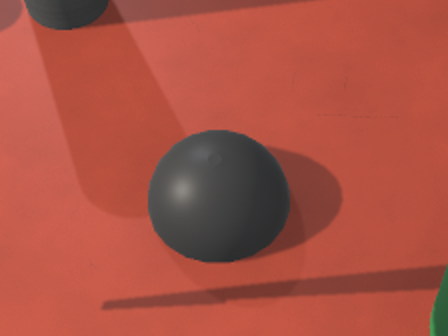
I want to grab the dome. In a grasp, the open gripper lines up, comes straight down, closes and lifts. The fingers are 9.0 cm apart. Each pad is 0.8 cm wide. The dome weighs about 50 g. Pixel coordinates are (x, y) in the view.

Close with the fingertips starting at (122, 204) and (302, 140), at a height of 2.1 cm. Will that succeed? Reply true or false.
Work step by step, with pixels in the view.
Way in: clear.
The fingers overlap it by 1.4 cm from their tips.
They meet a corner or a slope.
That's too steep for friction to hold.
Answer: false
